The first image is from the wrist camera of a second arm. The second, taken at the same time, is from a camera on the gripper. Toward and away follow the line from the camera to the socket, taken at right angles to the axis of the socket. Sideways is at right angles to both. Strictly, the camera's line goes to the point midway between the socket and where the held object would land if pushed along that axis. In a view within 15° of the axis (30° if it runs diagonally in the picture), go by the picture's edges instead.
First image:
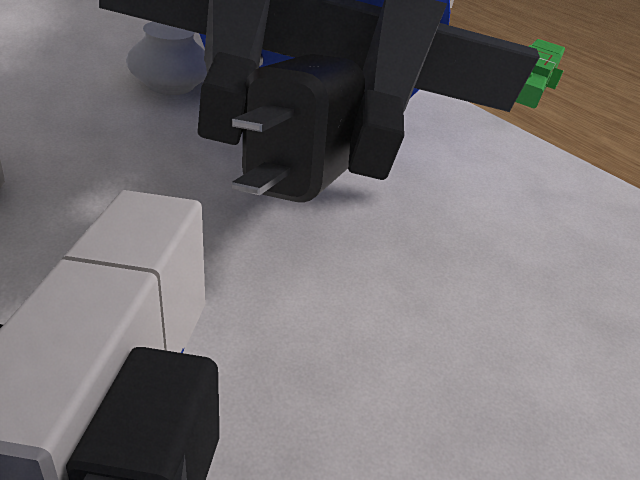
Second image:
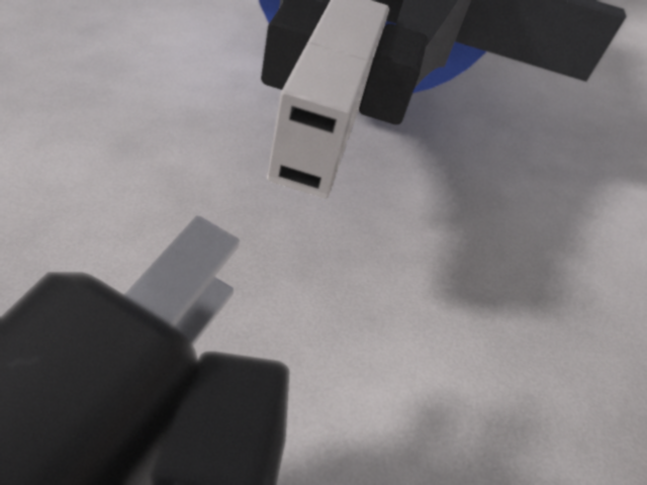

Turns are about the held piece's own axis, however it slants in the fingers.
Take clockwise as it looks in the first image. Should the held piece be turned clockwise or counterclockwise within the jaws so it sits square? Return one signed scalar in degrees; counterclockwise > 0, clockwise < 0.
-10
